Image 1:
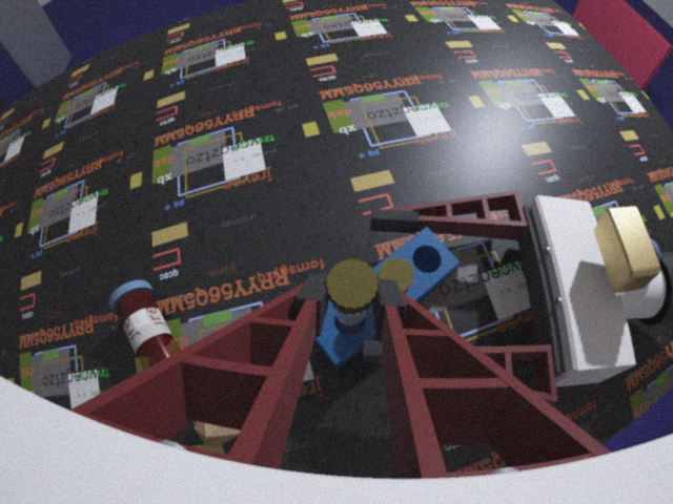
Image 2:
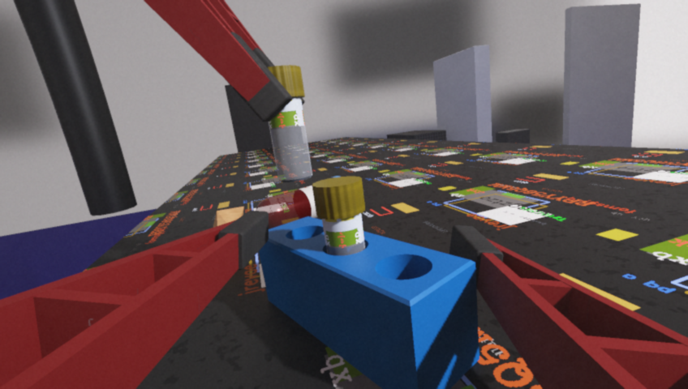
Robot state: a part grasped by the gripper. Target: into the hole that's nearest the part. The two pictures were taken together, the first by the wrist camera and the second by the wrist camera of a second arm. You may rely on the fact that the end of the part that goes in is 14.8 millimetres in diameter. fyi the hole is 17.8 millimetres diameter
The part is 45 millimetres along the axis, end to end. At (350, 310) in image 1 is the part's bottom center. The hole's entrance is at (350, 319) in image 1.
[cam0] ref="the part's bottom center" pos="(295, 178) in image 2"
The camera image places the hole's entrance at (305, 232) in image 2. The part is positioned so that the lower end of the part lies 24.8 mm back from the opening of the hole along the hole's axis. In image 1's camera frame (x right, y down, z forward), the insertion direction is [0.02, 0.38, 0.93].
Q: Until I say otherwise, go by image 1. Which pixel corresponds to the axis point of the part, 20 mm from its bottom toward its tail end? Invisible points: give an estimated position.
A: (351, 300)
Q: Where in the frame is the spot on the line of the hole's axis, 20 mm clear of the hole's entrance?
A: (350, 312)
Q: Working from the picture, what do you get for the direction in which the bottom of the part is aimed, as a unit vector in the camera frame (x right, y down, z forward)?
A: [0.02, 0.38, 0.93]
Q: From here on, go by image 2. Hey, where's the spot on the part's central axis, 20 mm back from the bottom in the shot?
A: (288, 132)
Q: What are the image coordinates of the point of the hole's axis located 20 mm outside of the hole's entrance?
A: (298, 189)
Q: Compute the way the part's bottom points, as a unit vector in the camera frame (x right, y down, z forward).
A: [0.13, 0.97, 0.22]
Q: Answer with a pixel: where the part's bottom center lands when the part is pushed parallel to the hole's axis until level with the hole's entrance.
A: (304, 232)
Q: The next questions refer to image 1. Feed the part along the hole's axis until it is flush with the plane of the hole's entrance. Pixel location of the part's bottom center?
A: (349, 320)
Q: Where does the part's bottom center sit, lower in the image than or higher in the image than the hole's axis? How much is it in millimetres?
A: 0 mm
